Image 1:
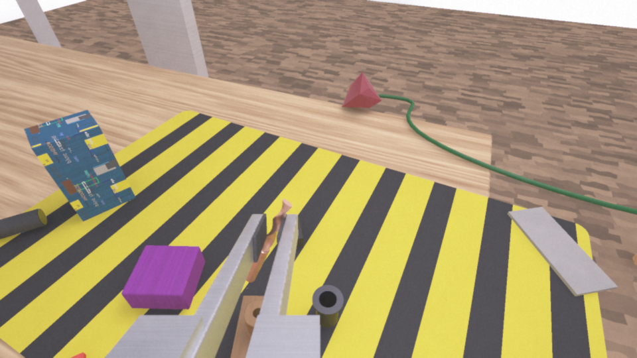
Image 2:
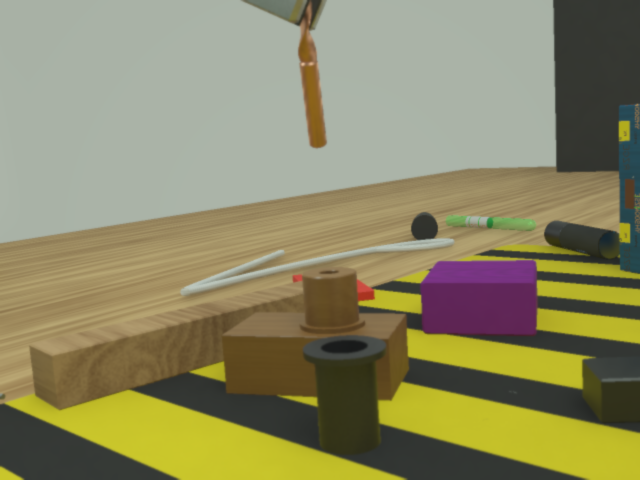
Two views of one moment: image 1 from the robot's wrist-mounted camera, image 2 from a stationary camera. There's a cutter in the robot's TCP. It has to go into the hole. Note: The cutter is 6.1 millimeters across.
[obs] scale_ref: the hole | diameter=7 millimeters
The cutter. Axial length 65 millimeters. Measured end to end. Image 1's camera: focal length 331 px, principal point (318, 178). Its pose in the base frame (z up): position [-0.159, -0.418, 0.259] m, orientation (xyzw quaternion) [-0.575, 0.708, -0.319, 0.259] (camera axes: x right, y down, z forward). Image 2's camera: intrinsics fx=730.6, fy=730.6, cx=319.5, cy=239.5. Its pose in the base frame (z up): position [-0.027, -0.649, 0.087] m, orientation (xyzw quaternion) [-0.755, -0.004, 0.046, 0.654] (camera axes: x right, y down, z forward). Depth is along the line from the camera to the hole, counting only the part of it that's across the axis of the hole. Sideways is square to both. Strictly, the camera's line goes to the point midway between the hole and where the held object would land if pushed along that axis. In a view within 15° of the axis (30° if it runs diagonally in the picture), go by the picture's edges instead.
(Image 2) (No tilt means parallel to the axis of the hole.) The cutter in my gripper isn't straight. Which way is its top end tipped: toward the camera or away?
Toward the camera.
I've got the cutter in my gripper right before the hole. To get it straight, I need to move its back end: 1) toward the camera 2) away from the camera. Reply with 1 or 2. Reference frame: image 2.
2
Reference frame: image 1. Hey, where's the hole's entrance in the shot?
(257, 312)
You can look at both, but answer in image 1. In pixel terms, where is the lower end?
(249, 278)
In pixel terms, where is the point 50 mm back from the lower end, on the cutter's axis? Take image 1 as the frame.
(276, 223)
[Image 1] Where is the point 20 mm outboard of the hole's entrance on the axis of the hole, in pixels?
(254, 297)
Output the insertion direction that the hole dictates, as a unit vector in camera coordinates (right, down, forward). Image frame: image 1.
[0.00, 0.75, 0.66]
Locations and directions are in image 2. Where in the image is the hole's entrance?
(329, 271)
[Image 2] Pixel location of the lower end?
(318, 145)
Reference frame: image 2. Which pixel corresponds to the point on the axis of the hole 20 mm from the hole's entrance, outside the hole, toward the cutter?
(325, 215)
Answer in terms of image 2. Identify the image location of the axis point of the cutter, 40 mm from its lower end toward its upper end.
(304, 27)
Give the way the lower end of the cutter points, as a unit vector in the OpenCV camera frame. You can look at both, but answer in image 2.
[0.11, 0.85, 0.52]
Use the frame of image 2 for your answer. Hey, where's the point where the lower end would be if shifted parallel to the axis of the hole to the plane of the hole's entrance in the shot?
(326, 272)
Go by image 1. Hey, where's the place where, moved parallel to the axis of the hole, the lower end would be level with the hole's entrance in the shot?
(258, 313)
